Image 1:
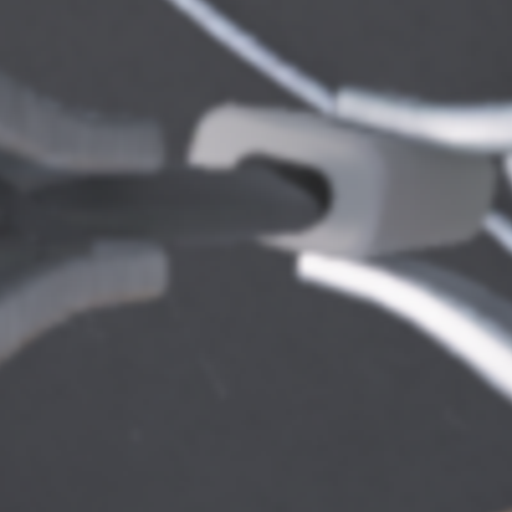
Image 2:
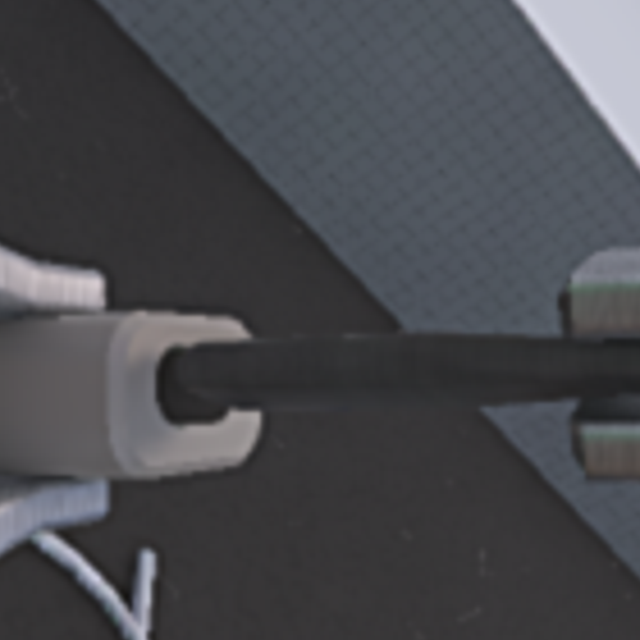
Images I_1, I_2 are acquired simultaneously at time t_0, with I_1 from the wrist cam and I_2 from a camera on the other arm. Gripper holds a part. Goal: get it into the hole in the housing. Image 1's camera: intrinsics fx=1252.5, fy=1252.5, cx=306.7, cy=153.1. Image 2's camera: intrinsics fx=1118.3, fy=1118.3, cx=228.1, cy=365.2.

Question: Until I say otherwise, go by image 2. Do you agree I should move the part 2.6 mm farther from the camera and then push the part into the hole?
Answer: Not yet. Twist the part 16° counterclockwise, as seen from its tail end. Then make that move, and push it straight in.

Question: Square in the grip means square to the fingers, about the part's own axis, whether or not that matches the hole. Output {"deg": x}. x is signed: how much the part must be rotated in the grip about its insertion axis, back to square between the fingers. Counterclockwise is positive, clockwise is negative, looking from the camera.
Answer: {"deg": 31}
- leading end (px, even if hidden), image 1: (288,199)
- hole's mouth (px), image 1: (279,189)
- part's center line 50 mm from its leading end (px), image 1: (134,206)
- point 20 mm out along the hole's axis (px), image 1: (226,191)
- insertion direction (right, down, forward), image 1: [0.41, 0.01, 0.91]
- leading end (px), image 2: (195,377)
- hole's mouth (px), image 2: (197,384)
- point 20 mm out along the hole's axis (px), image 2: (323,382)
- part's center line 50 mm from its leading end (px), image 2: (556,368)
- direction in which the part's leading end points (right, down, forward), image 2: [-0.86, 0.03, 0.51]
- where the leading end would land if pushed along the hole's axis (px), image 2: (186,377)
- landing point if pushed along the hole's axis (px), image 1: (291,198)
